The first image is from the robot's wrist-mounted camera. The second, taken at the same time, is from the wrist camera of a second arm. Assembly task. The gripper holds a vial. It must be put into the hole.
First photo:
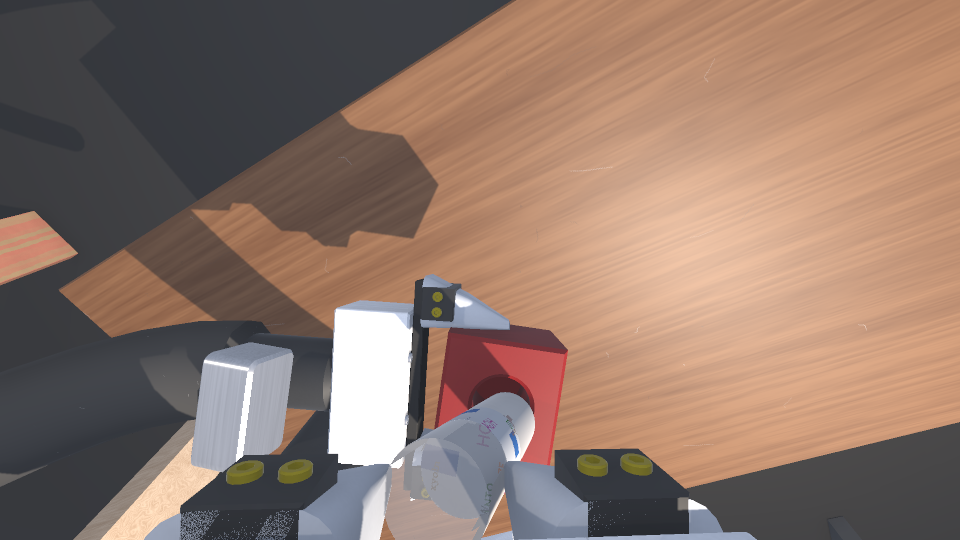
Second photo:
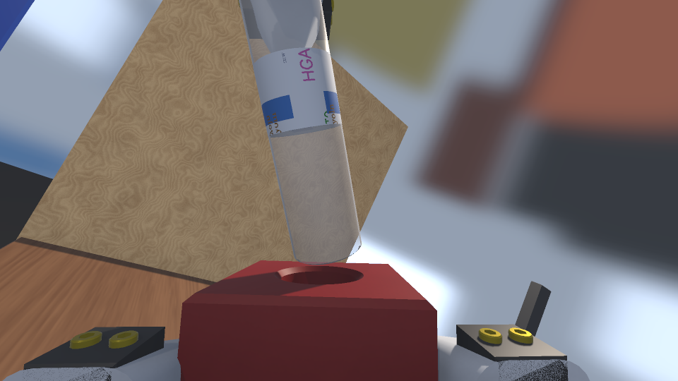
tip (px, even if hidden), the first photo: (506, 421)
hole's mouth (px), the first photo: (501, 407)
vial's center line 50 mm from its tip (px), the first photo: (480, 449)
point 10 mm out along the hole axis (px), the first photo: (502, 415)
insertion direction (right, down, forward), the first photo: [0.01, -0.04, 1.00]
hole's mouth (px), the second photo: (319, 273)
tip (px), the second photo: (328, 250)
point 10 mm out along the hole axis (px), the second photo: (320, 246)
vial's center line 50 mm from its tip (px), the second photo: (303, 121)
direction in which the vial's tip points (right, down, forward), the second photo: [0.17, 0.97, 0.17]
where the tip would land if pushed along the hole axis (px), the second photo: (327, 272)
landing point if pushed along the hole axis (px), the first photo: (505, 413)
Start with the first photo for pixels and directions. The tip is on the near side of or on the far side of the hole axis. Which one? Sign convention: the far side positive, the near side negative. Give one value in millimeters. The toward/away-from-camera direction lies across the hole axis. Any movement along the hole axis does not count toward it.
3.6
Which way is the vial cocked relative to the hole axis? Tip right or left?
right
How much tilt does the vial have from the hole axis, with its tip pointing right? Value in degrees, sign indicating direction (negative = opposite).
12.4
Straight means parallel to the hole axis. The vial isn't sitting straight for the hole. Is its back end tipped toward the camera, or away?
Toward
